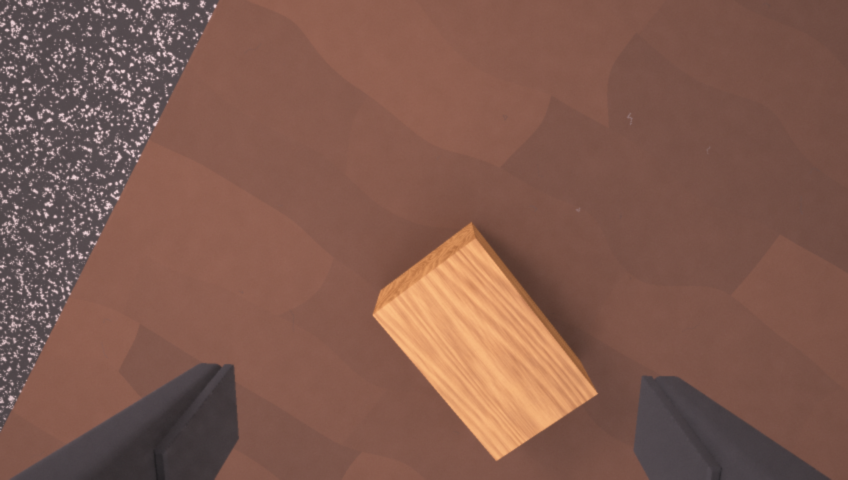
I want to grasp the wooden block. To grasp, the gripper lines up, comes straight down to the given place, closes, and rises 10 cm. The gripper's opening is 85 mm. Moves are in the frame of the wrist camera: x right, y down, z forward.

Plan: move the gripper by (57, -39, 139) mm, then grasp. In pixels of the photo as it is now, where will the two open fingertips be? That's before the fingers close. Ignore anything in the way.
(460, 230) and (649, 235)

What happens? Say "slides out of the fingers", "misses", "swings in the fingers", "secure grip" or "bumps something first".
bumps something first
